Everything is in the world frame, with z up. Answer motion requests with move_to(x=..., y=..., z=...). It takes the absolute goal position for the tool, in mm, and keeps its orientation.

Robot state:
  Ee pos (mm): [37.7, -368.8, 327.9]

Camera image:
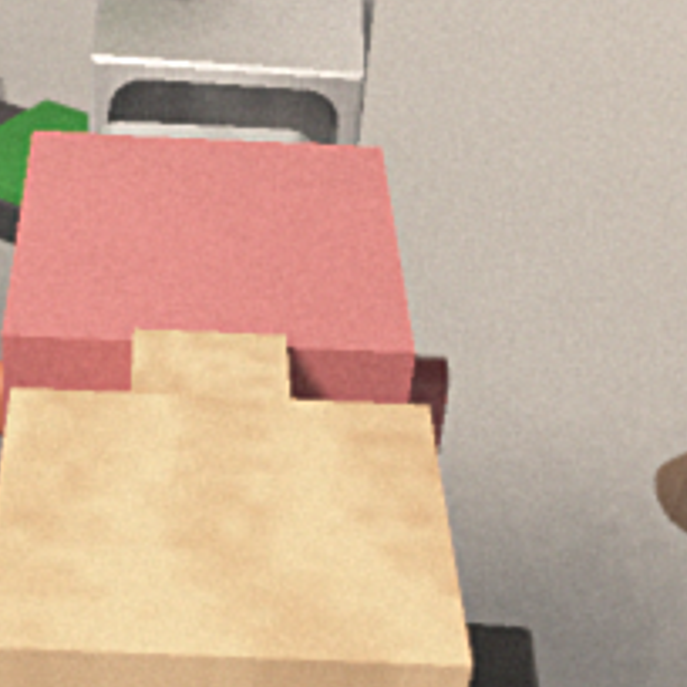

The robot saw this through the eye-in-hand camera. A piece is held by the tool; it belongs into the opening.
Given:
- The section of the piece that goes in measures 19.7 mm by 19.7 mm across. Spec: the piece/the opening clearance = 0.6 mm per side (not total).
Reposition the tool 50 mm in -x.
move_to(x=-12.3, y=-368.8, z=327.9)
